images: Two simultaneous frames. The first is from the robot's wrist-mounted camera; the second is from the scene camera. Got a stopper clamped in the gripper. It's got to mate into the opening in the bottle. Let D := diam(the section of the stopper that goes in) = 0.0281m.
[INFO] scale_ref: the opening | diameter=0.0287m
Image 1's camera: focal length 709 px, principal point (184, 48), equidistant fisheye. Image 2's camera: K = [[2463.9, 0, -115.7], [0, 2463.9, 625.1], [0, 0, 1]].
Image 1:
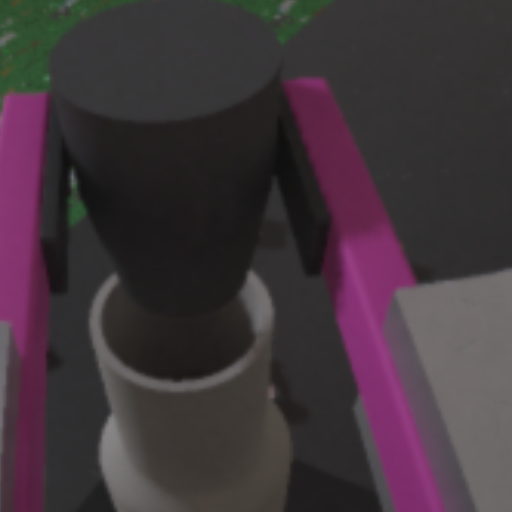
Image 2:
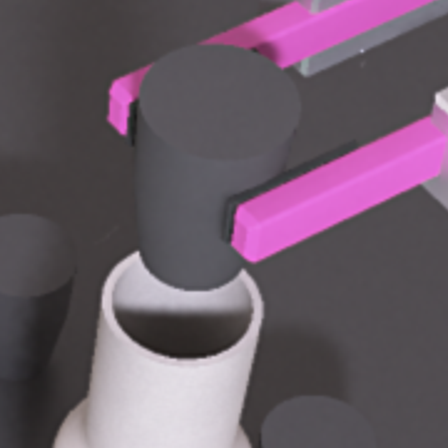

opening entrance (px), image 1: (180, 314)
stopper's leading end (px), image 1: (183, 266)
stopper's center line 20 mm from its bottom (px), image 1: (175, 174)
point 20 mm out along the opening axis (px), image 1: (172, 237)
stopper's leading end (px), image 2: (192, 250)
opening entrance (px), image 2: (182, 304)
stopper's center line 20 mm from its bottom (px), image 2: (205, 180)
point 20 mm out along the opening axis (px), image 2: (194, 237)
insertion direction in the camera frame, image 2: [-0.02, 0.55, 0.84]
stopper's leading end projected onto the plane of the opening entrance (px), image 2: (183, 298)
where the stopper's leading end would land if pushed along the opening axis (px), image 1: (188, 318)
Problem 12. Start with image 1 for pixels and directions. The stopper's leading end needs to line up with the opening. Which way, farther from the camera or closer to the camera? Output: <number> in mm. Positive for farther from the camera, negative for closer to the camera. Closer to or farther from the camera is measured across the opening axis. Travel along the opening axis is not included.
+1.2
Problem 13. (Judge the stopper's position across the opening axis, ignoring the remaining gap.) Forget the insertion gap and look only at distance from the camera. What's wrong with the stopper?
Too close to the camera.
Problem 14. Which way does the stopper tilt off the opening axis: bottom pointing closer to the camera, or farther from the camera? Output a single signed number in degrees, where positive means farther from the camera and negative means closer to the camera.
0
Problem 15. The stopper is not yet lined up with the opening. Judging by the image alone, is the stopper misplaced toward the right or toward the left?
Toward the right
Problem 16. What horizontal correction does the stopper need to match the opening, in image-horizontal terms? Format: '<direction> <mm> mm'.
left 1.2 mm
